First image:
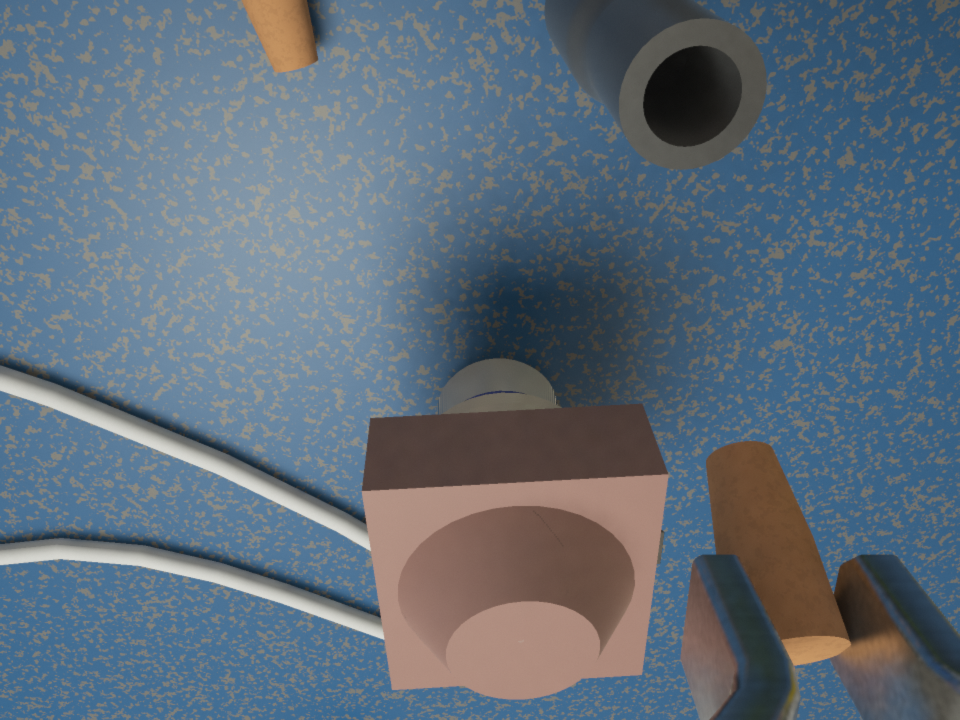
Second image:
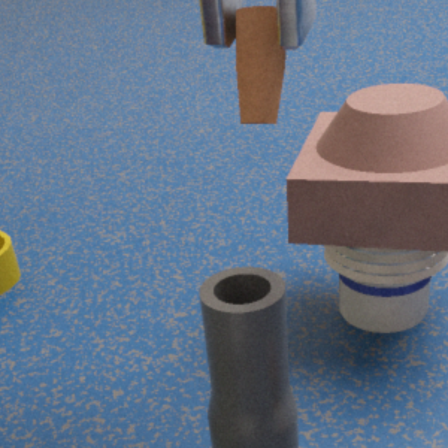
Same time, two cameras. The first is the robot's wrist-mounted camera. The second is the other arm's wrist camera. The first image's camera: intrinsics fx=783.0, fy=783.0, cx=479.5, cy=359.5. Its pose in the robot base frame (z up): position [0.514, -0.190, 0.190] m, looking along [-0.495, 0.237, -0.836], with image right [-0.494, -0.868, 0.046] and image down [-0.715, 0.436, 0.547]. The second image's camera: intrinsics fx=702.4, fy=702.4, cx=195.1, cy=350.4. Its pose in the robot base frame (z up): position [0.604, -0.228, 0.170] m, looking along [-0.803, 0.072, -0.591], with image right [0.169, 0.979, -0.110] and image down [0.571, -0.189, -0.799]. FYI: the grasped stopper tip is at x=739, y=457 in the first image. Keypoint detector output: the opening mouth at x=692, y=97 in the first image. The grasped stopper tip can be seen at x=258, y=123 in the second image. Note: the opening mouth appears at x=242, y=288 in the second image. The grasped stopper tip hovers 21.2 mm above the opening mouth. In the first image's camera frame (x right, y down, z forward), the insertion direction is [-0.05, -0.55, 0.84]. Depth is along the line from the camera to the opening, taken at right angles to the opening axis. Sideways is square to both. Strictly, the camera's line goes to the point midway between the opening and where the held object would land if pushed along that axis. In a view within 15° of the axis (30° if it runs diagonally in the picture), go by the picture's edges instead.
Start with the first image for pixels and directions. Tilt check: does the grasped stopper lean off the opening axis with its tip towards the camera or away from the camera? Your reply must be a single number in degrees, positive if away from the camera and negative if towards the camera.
-17

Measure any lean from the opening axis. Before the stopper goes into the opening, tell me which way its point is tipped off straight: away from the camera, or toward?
Toward

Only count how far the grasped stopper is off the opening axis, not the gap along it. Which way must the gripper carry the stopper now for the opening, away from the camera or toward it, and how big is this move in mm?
Toward the camera, 37.2 mm.

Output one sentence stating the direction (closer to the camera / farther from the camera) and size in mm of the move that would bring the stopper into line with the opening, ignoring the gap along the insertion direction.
Move it 37.2 mm closer to the camera.

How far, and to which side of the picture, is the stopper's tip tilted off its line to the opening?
12° to the right

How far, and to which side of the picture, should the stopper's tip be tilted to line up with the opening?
12° to the left
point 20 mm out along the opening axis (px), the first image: x=744, y=148
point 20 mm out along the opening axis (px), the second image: x=234, y=203
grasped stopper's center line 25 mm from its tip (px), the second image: x=262, y=11
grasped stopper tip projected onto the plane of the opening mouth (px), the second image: x=263, y=203
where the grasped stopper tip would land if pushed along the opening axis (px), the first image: x=695, y=368
